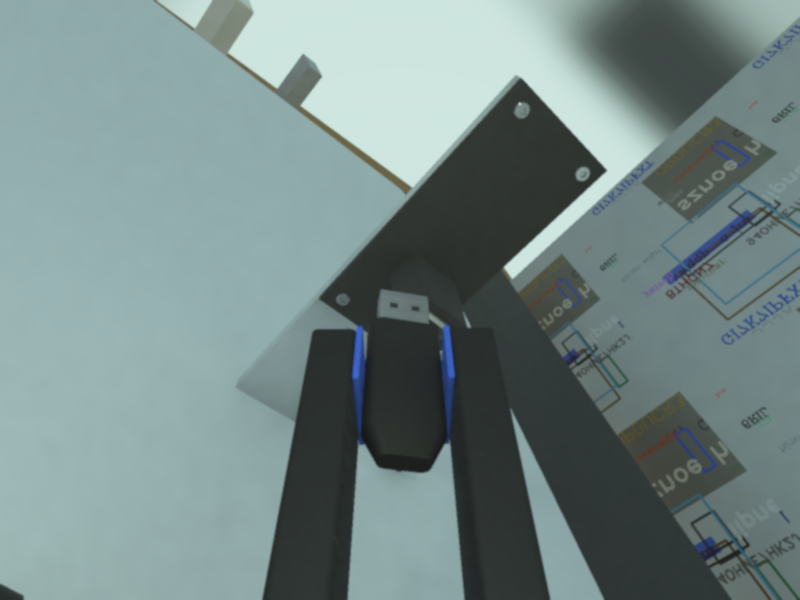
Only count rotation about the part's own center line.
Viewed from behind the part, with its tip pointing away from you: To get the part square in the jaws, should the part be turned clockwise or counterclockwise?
Counterclockwise
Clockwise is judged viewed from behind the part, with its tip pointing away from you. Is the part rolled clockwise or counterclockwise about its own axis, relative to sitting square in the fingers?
Clockwise
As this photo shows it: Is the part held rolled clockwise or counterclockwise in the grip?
Clockwise
